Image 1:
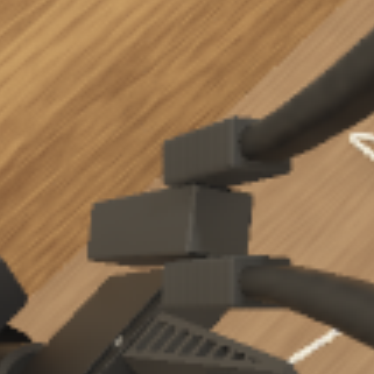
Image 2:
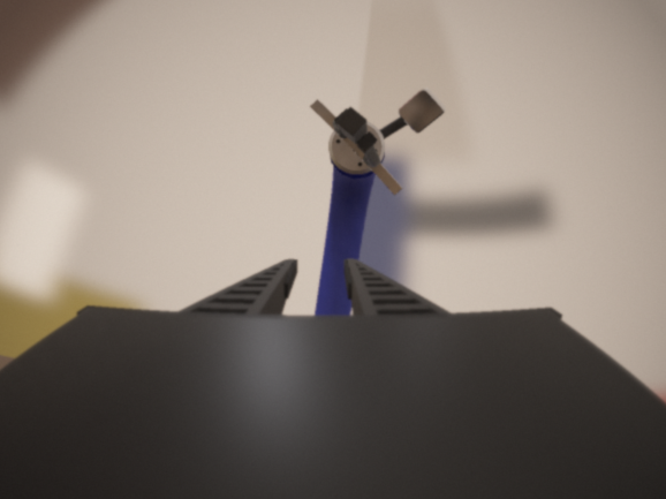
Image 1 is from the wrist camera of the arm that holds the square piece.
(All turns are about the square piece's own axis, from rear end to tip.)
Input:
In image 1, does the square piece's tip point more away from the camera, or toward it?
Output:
Away

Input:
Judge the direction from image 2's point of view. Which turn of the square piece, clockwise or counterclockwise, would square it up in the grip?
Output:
Clockwise
